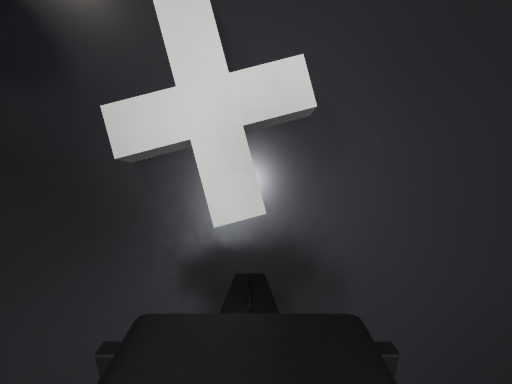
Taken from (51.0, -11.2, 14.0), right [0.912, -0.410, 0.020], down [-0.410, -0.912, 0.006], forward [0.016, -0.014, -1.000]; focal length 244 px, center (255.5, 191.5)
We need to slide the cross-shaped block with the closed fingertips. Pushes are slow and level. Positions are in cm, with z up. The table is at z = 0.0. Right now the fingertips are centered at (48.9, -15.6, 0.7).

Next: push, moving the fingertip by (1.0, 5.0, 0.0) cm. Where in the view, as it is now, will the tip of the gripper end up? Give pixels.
(229, 190)

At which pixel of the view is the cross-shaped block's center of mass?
(212, 111)

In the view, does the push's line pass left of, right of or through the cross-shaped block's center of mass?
Through it

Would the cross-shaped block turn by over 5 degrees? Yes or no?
No
